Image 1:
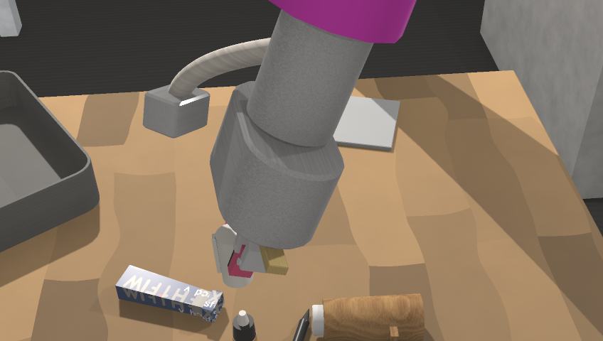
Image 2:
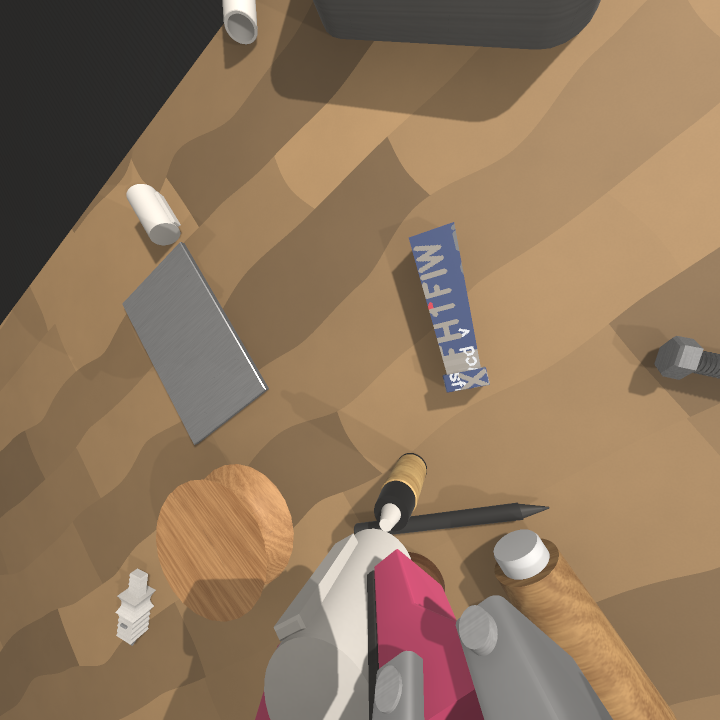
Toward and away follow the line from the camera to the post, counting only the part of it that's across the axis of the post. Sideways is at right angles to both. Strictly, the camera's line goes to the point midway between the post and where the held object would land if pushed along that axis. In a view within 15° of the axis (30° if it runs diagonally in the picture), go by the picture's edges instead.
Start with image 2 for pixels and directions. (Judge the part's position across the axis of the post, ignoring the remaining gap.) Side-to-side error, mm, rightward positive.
3 mm
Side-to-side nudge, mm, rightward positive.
-3 mm
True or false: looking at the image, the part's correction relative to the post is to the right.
False
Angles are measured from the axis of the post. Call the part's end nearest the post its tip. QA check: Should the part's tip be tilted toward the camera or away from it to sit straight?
The tip should be tilted 4° toward the camera.
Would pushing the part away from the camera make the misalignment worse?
No
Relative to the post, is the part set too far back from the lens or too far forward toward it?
Too far forward toward the lens, 6 mm.
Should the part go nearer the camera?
No
